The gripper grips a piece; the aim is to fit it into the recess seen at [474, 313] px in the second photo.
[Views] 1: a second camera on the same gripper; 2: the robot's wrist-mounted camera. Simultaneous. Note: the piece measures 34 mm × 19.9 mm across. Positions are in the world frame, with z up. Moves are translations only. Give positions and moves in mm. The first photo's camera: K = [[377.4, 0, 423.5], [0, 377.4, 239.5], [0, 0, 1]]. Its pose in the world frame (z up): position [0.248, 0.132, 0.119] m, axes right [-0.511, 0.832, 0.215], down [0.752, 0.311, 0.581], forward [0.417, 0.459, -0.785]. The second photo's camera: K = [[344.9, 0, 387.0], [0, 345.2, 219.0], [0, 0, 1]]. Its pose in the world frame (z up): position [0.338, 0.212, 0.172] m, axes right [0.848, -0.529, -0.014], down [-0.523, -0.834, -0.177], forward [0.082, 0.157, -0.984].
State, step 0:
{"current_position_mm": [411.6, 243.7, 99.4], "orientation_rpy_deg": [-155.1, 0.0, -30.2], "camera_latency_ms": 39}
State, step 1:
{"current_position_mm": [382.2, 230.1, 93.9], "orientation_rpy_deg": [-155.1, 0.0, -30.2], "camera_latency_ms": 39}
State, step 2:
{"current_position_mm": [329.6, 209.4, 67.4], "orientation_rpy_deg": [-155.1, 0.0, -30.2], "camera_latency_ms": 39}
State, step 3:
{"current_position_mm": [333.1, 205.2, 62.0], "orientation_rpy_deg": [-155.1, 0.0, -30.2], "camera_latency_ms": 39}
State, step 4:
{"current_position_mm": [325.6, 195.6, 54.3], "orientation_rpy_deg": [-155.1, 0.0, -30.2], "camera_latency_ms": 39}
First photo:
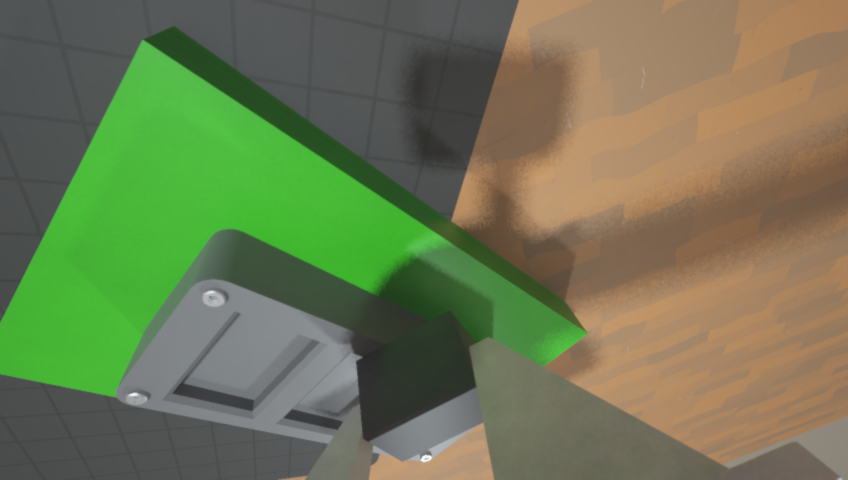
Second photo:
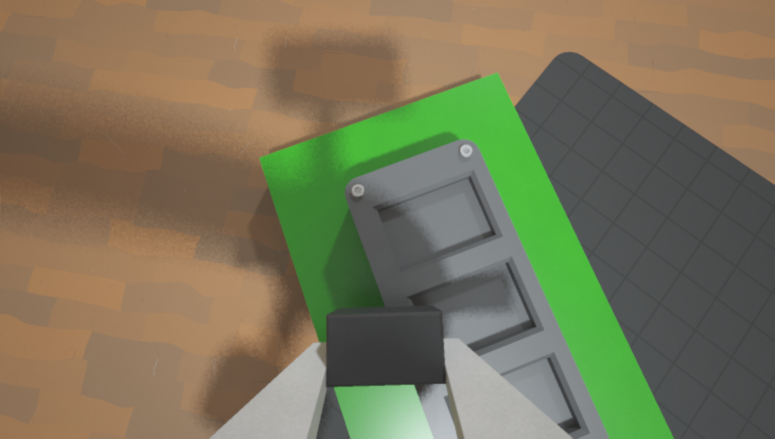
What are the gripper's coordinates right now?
[325.6, 195.6, 54.3]
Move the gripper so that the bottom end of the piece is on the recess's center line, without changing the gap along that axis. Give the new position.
[356.6, 185.2, 54.3]
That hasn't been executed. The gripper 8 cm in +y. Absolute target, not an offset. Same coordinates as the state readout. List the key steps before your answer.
Now at [325.6, 195.6, 54.3]
Move by [0.0, 80.0, 0.0]
x: 325.6 + 0.0 = 325.6
y: 195.6 + 80.0 = 275.6
z: 54.3 + 0.0 = 54.3
=> [325.6, 275.6, 54.3]
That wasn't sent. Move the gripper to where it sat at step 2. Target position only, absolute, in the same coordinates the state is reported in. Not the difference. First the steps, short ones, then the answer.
Now at [325.6, 195.6, 54.3]
Move by [4.0, 13.8, 13.1]
x: 325.6 + 4.0 = 329.6
y: 195.6 + 13.8 = 209.4
z: 54.3 + 13.1 = 67.4
=> [329.6, 209.4, 67.4]
